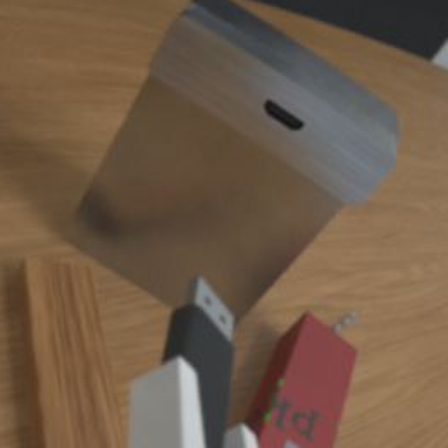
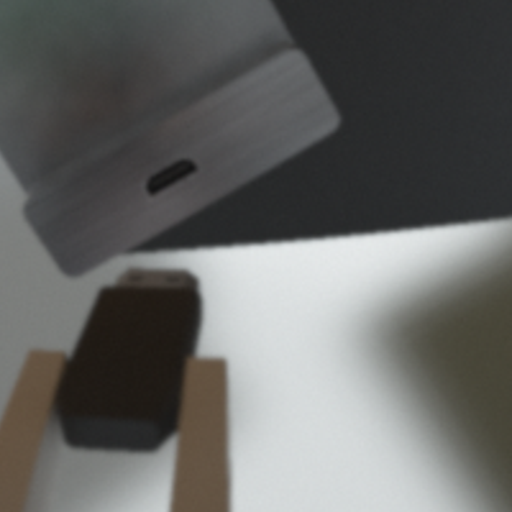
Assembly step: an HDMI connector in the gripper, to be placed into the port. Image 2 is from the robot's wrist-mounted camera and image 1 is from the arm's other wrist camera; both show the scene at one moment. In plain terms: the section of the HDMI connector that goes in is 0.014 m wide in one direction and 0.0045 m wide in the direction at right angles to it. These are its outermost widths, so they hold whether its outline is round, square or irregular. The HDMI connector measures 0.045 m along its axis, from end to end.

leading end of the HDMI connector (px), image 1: (208, 299)
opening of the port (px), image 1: (282, 116)
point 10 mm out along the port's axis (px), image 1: (278, 128)
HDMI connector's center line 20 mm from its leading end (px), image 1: (197, 371)
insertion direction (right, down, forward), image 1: [0.34, -0.62, 0.71]
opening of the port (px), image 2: (170, 175)
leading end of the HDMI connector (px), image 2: (158, 279)
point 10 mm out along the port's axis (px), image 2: (171, 187)
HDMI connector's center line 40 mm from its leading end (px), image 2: (117, 412)
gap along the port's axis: 87 mm
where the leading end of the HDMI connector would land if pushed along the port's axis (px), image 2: (149, 147)
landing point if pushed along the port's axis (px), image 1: (269, 138)

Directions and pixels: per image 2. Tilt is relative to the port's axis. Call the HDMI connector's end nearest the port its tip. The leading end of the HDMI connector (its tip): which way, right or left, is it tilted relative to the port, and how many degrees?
Right, 10°

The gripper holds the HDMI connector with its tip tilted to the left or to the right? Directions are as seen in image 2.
The tip is tilted to the right.

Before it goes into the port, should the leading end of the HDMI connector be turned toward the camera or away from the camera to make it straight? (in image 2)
away

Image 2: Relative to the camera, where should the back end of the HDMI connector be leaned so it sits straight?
Toward the camera

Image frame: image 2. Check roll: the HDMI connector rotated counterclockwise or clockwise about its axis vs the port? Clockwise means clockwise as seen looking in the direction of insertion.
clockwise

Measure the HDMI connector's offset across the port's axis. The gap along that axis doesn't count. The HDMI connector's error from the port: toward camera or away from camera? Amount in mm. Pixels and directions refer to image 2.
Toward camera, 8 mm.

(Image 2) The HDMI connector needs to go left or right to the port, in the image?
Right
